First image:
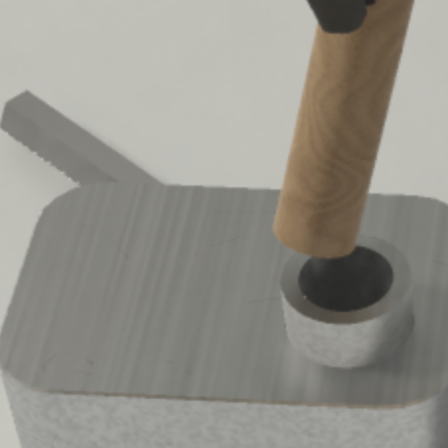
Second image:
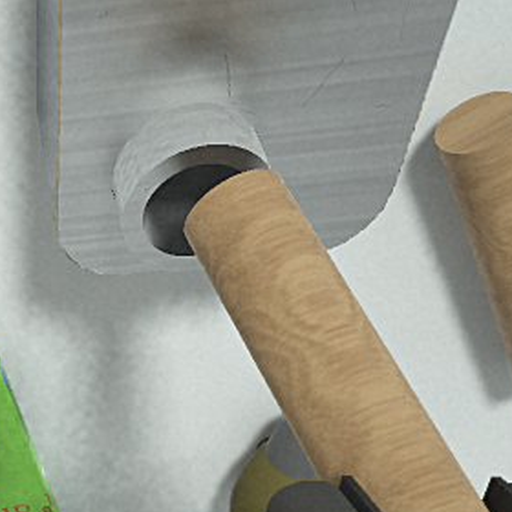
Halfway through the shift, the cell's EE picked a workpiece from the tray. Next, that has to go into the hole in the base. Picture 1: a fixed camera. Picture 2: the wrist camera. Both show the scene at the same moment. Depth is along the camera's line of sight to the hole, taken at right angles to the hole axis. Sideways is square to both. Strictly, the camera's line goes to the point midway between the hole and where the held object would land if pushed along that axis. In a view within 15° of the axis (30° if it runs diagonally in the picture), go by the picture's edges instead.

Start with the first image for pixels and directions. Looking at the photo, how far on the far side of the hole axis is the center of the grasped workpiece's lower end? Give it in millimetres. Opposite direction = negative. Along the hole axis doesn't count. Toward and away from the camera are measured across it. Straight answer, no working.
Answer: 3
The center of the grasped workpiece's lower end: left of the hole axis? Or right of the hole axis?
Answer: Left
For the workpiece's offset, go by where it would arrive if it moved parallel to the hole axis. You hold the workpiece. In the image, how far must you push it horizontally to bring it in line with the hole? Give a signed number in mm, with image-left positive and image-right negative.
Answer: -4 mm
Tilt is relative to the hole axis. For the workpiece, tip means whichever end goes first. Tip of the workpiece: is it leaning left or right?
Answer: Left.
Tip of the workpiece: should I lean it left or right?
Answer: Right.
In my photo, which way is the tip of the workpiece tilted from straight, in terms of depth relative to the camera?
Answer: Toward the camera
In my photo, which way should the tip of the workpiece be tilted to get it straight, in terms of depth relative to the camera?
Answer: Away from the camera
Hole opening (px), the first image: (345, 277)
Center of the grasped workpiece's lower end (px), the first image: (314, 235)
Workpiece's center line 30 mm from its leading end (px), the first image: (356, 50)
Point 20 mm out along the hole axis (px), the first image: (336, 175)
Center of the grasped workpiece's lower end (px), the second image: (232, 208)
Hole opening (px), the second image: (197, 212)
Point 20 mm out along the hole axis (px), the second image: (229, 316)
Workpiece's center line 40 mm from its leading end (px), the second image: (397, 490)
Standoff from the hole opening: 6 mm
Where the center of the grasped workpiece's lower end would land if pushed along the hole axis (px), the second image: (222, 179)
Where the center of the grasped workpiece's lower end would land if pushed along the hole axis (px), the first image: (317, 264)
